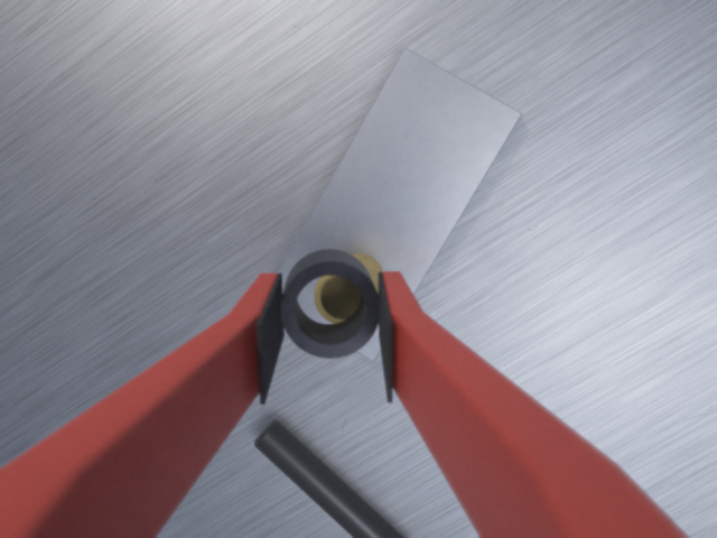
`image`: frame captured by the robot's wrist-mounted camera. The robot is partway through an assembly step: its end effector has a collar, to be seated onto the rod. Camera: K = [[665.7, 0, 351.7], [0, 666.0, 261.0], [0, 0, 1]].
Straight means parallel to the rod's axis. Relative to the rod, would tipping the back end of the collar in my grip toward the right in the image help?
No
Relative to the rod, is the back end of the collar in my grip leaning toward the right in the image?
Yes
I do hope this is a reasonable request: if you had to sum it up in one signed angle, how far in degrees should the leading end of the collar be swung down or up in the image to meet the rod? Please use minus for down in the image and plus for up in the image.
-5°
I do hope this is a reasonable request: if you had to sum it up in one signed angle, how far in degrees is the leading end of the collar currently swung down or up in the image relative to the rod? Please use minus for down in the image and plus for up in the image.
+5°
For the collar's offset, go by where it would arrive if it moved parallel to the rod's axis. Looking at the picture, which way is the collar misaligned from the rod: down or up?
Up
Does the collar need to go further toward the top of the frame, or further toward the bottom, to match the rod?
Further toward the bottom
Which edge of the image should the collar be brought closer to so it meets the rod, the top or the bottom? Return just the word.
bottom
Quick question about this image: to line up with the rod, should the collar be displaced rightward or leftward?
It should be displaced rightward.
